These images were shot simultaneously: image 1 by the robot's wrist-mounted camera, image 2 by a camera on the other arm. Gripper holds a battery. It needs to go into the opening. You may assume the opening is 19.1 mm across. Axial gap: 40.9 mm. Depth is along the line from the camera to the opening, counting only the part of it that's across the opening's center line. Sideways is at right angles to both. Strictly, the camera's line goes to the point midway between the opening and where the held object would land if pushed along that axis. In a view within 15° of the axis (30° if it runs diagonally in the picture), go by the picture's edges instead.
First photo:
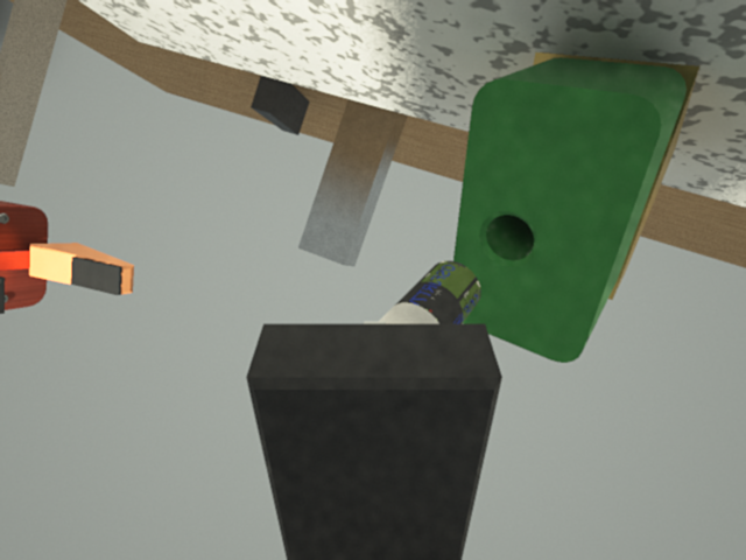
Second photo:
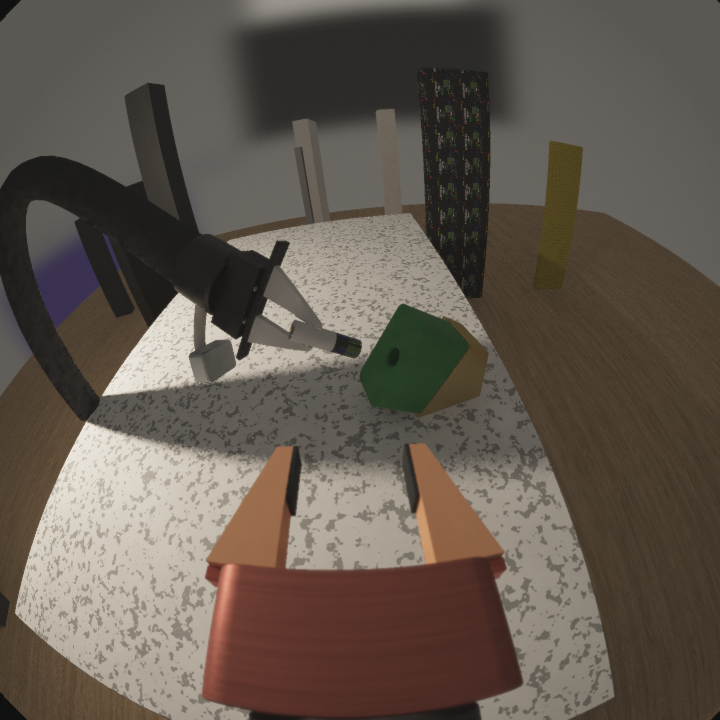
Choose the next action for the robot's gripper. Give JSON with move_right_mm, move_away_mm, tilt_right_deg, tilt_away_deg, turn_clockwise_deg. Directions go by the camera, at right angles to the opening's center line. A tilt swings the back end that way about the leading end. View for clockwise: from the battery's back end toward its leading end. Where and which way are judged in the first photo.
{"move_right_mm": 1.9, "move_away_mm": 0.0, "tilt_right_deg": -3, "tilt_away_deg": 1, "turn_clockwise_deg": 0}
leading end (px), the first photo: (454, 285)
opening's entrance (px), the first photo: (507, 240)
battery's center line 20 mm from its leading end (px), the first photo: (425, 319)
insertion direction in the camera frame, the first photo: [0.58, -0.45, 0.67]
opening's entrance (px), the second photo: (392, 356)
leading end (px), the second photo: (357, 349)
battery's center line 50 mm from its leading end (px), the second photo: (307, 334)
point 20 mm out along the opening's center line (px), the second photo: (375, 352)
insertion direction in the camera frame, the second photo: [0.84, 0.21, 0.50]
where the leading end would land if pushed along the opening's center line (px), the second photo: (392, 358)
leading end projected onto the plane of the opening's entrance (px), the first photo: (503, 236)

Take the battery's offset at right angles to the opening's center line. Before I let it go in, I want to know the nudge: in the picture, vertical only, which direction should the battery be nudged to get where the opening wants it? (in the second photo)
Up

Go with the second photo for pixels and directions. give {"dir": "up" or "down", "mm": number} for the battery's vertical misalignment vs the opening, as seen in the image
{"dir": "down", "mm": 2}
